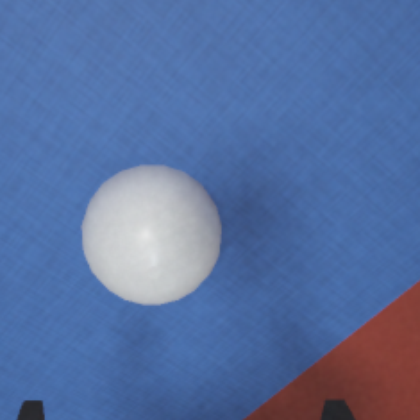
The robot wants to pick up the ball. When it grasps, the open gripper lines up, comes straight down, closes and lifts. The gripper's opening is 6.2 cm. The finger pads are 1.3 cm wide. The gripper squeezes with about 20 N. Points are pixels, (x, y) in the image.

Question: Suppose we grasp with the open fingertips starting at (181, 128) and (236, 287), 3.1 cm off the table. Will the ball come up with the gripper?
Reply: No.
